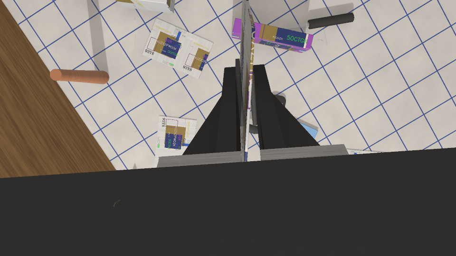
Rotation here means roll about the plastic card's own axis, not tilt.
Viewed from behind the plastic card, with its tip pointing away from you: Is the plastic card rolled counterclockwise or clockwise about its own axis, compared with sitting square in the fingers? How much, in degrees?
Clockwise, 6.7 degrees
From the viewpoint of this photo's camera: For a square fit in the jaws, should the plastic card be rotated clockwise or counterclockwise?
Counterclockwise
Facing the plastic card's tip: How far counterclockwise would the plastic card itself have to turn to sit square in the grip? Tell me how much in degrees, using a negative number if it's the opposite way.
-6.7
